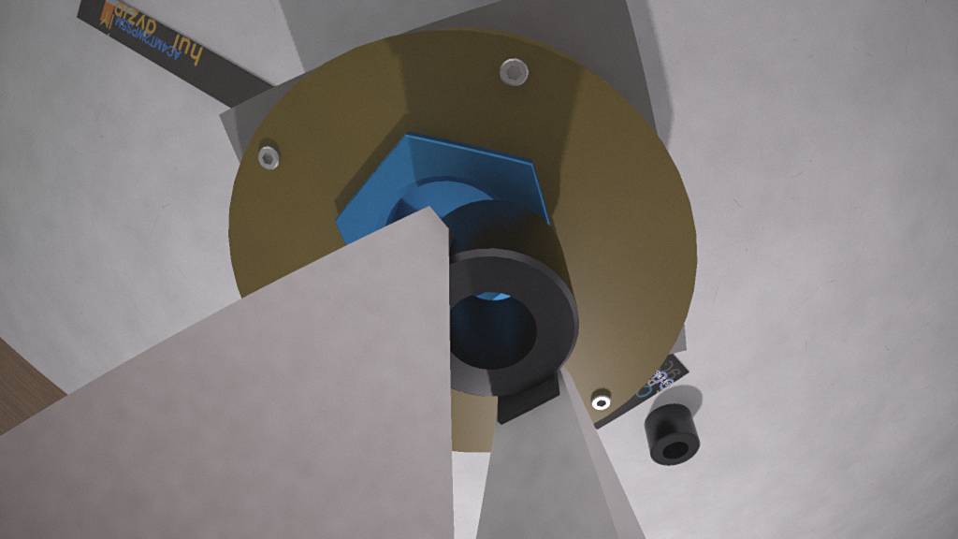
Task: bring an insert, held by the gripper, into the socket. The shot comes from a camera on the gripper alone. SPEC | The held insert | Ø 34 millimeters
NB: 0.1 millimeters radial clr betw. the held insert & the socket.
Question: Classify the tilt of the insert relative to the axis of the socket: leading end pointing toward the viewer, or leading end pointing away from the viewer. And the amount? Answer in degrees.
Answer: away, 3°
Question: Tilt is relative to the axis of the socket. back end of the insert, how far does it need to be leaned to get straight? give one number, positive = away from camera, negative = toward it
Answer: +3°
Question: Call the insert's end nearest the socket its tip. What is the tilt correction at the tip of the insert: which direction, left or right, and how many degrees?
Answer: Right, 2°
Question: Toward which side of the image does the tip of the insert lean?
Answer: Left
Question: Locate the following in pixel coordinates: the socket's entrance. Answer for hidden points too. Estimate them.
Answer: (447, 247)
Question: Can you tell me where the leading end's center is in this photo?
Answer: (492, 267)
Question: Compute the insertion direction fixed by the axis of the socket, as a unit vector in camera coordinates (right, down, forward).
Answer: [0.09, -0.48, 0.87]
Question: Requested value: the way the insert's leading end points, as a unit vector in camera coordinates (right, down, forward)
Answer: [0.04, -0.46, 0.89]
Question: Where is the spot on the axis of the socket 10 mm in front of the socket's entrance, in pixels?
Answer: (441, 266)
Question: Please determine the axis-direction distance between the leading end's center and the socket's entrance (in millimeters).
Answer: 9.5 mm
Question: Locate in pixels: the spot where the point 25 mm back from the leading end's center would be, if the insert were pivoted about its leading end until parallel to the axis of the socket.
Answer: (483, 330)
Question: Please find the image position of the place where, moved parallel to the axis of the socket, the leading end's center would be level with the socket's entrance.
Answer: (495, 249)
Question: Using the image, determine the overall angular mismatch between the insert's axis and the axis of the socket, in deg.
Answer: 3°
